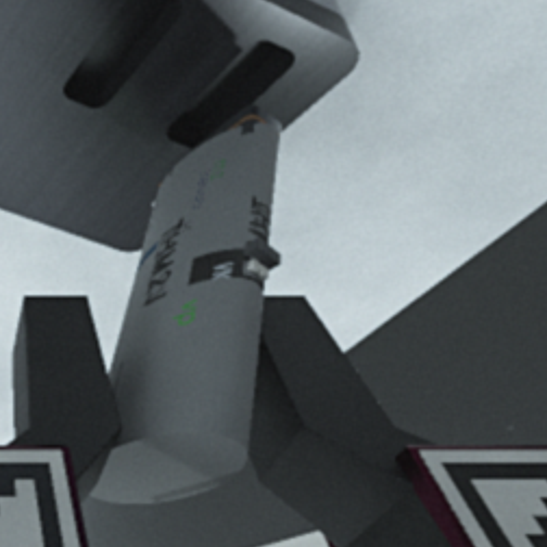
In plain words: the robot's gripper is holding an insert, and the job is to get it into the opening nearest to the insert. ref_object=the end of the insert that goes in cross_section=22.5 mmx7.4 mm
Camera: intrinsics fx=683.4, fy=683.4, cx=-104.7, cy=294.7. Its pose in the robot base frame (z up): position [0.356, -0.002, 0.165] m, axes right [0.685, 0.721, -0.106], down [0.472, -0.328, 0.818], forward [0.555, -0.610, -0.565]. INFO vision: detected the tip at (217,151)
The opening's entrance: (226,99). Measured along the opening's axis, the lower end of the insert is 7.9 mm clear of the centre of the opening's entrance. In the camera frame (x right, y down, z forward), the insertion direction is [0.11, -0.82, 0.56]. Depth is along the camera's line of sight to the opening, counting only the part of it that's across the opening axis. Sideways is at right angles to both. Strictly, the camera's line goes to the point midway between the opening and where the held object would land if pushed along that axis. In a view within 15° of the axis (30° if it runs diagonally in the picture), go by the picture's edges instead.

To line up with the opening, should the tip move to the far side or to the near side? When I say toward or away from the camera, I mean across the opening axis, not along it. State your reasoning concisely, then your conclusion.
Tip at (217,151), opening at (226,99)
Gap along the axis ≈ 7.9 mm
Pushed straight in, it lands at (211,122)
Its miss has a component of 17.8 px to the far side
Scale that way ≈ 3.96 px/mm
Offset = 17.8 / 3.96 = 4.5 mm
Final answer: Near side
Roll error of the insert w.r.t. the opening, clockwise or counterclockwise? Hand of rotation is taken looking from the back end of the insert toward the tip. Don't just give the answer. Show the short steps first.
Across its tip, its midline runs from (203,140) to (231,162)
Matched to the opening, that would run from (201,141) to (233,161)
So it's rolled about 6° clockwise
Final answer: Clockwise
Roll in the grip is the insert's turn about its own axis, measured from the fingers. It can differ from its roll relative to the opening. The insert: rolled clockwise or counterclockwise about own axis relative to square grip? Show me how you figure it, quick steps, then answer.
Across its tip, its midline runs from (203,140) to (231,162)
Square in the fingers, that would run from (198,146) to (237,156)
So it's rolled about 28° clockwise
Final answer: Clockwise
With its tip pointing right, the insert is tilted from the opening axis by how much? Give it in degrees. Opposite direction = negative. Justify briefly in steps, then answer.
Tip at (217,151)
50 mm back along its center line: (178,352)
If it were straight, that would be at (273,396)
The difference has a component of 79.3 px left
At about 7.78 px/mm, that's 79.3 / 7.78 = 10.2 mm
Its back end leans asin(10.2 / 50) = 12° that way, so its tip points right
Final answer: 12
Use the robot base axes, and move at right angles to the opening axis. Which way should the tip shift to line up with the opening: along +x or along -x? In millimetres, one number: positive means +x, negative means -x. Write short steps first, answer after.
Move right ≈ 3.4 mm, along [0.23, 0.97, 0.00]
Move to the far side ≈ -4.5 mm, along [0.97, -0.23, 0.00]
x: 3.4 × 0.23 + -4.5 × 0.97 = -3.6 mm
Final answer: -3.6
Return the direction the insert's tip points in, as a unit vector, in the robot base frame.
[0.28, 0.14, -0.95]
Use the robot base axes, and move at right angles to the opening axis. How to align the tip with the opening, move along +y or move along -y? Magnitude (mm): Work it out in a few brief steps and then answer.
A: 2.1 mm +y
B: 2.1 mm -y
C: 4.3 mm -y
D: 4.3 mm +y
Move right ≈ 3.4 mm, along [0.23, 0.97, 0.00]
Move to the far side ≈ -4.5 mm, along [0.97, -0.23, 0.00]
y: 3.4 × 0.97 + -4.5 × -0.23 = 4.3 mm
Final answer: D
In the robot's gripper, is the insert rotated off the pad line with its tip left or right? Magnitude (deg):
23° right
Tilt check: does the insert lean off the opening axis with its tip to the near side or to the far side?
Far side
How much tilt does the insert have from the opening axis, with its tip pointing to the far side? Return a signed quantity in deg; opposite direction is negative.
14
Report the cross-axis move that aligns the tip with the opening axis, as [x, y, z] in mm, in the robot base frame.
[-3.6, 4.4, 0.0]
